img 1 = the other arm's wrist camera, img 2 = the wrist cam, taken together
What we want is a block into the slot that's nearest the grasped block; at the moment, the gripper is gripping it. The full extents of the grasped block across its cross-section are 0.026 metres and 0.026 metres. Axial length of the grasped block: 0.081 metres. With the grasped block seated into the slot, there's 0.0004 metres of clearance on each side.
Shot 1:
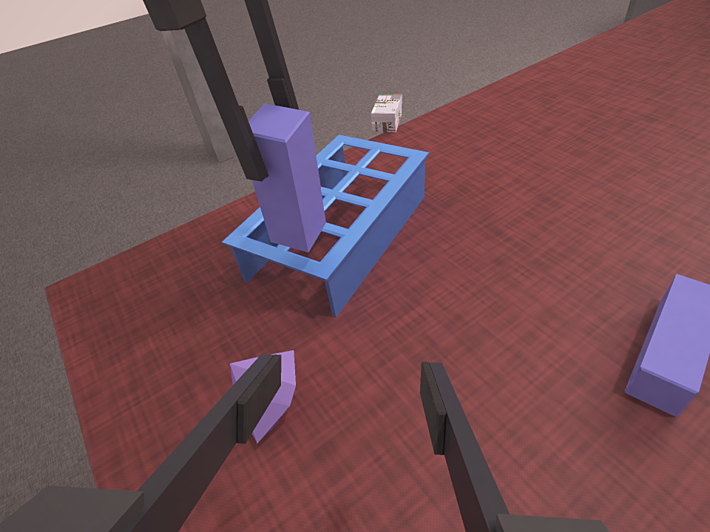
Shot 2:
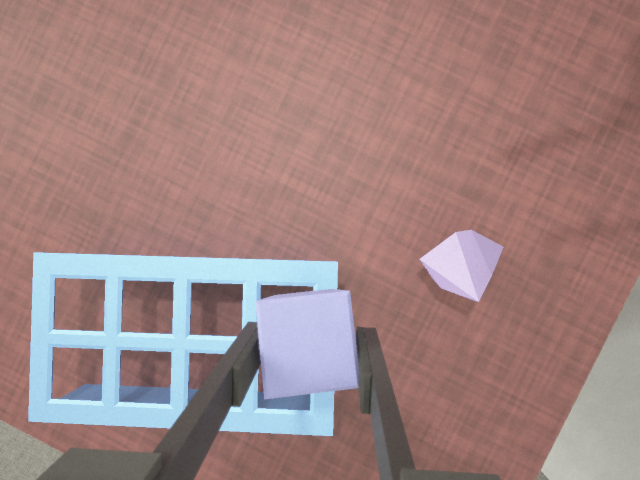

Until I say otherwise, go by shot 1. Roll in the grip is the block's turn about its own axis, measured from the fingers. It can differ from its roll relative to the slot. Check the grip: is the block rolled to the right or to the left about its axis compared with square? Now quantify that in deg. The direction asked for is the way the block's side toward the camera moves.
Right, 8.8 degrees
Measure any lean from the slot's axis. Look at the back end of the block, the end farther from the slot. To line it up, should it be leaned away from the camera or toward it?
Away
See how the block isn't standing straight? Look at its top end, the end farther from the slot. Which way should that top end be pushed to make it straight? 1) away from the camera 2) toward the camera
1
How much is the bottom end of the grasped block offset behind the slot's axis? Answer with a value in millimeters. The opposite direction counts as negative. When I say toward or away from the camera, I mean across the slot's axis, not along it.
-8.1
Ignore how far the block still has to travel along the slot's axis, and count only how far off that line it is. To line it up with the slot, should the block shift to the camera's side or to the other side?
the other side
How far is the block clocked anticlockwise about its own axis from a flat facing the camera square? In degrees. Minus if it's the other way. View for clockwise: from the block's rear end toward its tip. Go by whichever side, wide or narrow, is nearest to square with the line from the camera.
-35.2
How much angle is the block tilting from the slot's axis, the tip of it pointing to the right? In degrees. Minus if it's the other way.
-1.5
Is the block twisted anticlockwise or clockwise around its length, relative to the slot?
Anticlockwise
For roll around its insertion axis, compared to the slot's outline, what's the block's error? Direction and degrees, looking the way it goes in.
Counterclockwise 7.8°
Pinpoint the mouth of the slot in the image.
[314, 242]
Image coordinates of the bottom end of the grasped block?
[298, 233]
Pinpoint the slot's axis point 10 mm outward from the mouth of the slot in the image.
[311, 231]
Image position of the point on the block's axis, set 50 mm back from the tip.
[285, 170]
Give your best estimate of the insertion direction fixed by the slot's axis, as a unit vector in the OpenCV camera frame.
[0.10, 0.70, 0.71]
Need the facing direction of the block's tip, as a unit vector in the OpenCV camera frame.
[0.04, 0.62, 0.79]
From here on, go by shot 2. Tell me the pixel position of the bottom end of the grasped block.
[306, 320]
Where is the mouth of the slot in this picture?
[286, 312]
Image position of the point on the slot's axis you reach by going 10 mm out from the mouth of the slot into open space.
[283, 315]
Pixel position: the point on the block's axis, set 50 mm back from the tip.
[307, 332]
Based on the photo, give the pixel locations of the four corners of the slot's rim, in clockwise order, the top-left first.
[260, 284], [313, 286], [311, 340], [258, 338]
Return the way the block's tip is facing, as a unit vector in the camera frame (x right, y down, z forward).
[-0.04, 0.11, 0.99]
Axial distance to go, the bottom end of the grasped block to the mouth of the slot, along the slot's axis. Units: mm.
17.3 mm
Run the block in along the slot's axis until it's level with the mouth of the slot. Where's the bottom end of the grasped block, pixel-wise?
[308, 313]
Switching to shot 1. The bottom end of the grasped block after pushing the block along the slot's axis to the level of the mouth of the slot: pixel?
[304, 253]
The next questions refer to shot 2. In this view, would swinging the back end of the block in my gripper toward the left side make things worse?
No
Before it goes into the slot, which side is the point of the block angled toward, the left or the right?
It's angled toward the left.
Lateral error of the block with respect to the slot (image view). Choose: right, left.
Right
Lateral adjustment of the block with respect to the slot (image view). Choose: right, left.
Left
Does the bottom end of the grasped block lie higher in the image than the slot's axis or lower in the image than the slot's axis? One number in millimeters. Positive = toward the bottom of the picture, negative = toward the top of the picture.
+0.6
